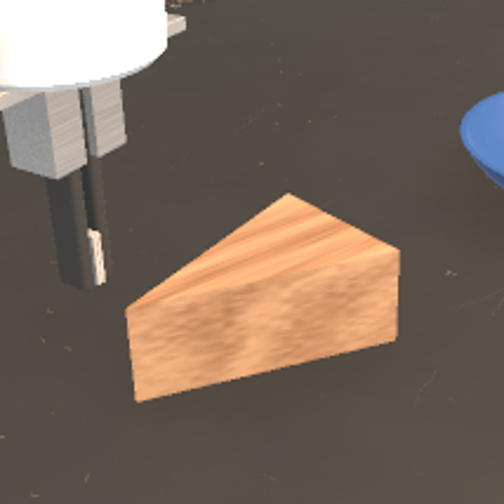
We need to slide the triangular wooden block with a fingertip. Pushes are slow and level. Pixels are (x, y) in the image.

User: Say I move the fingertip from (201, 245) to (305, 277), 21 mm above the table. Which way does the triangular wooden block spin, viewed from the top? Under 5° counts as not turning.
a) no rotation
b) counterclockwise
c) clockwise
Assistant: c
